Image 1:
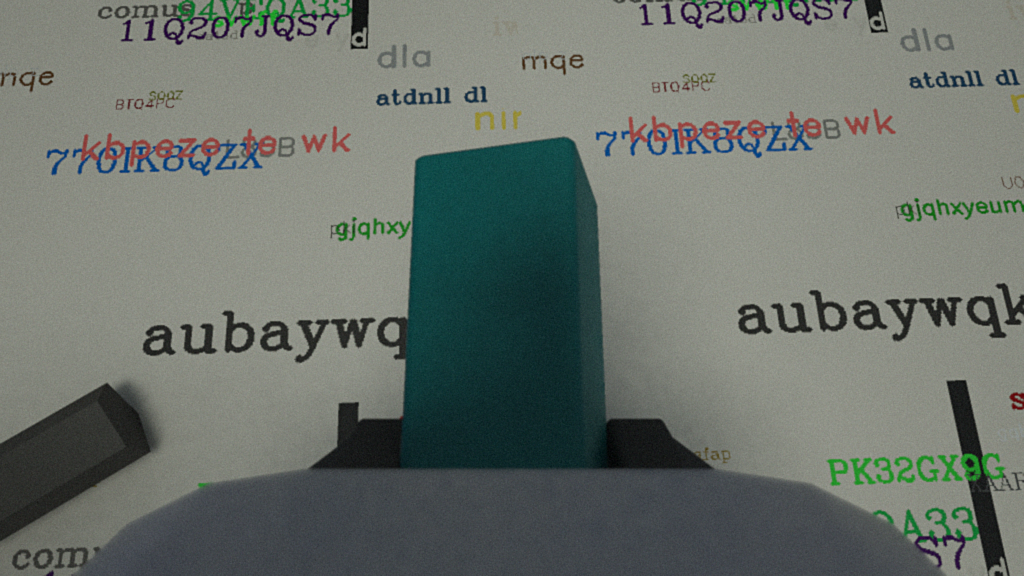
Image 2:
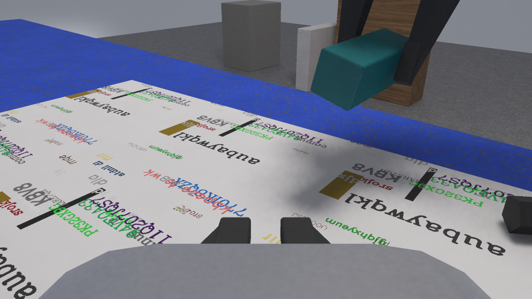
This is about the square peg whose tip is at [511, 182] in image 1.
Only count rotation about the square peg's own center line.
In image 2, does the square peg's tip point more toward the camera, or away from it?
Toward
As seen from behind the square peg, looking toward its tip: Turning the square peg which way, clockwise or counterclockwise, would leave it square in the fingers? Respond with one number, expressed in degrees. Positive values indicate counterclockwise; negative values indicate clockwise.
-15
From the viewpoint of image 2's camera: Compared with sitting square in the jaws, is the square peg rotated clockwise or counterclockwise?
Clockwise
